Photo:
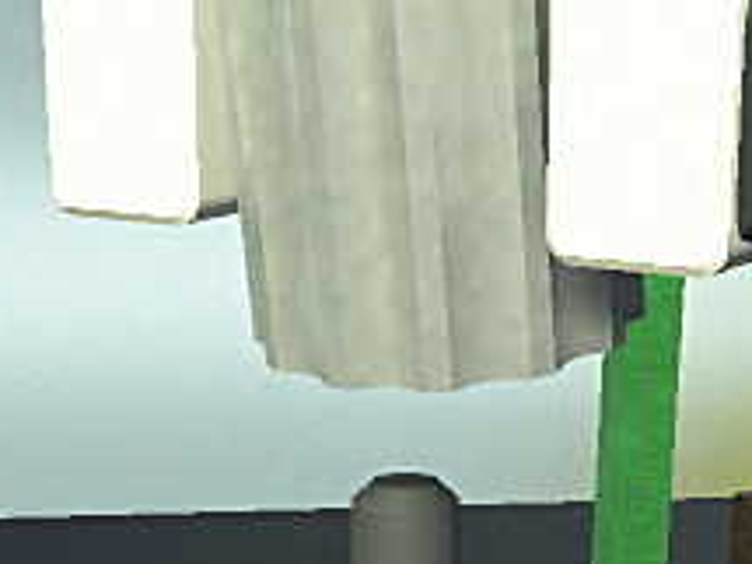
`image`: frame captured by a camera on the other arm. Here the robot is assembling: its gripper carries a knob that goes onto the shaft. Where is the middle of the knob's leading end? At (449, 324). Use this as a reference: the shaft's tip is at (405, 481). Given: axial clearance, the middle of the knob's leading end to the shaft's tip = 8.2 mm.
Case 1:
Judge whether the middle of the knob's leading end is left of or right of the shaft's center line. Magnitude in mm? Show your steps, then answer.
Leading end at (449, 324), shaft at (405, 481)
Gap along the axis ≈ 8.2 mm
Pushed straight on, it lands at (448, 496)
Its miss has a component of 42.4 px right
Scale that way ≈ 20.3 px/mm
Offset = 42.4 / 20.3 = 2.1 mm
Answer: Right, 2.1 mm

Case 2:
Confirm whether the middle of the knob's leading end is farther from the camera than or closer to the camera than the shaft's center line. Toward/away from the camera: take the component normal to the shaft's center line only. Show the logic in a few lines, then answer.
Leading end at (449, 324), shaft at (405, 481)
Gap along the axis ≈ 8.2 mm
Pushed straight on, it lands at (448, 496)
Its miss has a component of 15.0 px closer to the camera
Scale that way ≈ 4.83 px/mm
Offset = 15.0 / 4.83 = 3.1 mm
Answer: Closer

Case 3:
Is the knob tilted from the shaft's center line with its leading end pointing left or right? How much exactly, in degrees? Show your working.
Leading end at (449, 324)
10 mm back along its center line: (432, 109)
If it were straight, that would be at (450, 102)
The difference has a component of 18.3 px left
At about 21.86 px/mm, that's 18.3 / 21.86 = 0.8 mm
Its rear end leans asin(0.8 / 10) = 5° that way, so its leading end points right
Answer: Right, 5 deg

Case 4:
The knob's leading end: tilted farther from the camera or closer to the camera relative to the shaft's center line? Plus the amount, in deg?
Farther, 8 deg

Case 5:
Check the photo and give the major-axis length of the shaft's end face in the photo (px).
69 px

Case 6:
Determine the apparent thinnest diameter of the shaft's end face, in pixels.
16 px

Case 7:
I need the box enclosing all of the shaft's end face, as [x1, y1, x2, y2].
[371, 472, 440, 489]

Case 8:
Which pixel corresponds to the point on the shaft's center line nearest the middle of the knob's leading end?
(405, 312)
